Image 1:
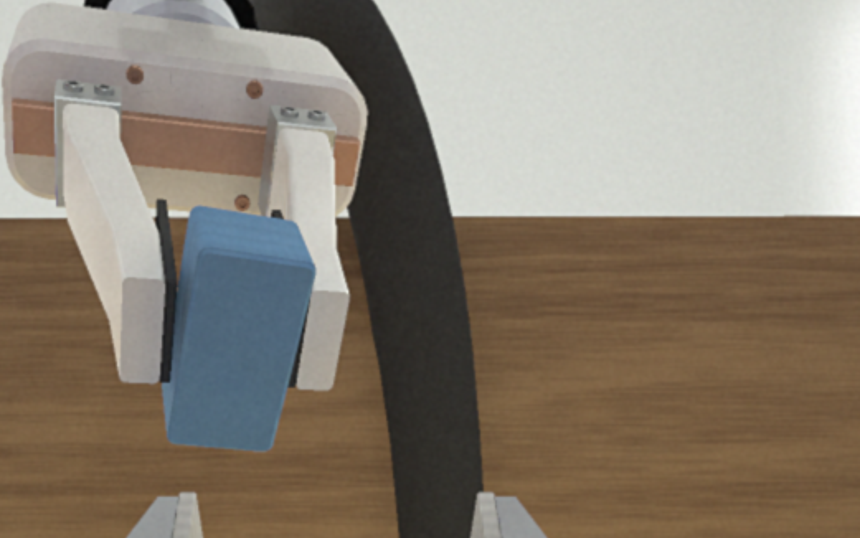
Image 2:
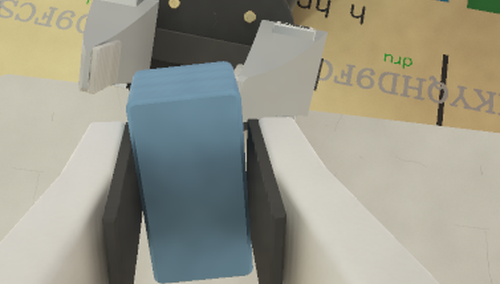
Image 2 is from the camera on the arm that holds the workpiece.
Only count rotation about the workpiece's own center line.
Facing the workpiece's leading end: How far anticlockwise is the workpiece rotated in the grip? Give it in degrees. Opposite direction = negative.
-5
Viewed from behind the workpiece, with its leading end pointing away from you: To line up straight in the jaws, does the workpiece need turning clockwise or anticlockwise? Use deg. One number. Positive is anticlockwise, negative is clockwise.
-5
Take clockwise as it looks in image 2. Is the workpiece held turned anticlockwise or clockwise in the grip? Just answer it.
Anticlockwise
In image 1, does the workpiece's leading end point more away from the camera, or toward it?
Toward
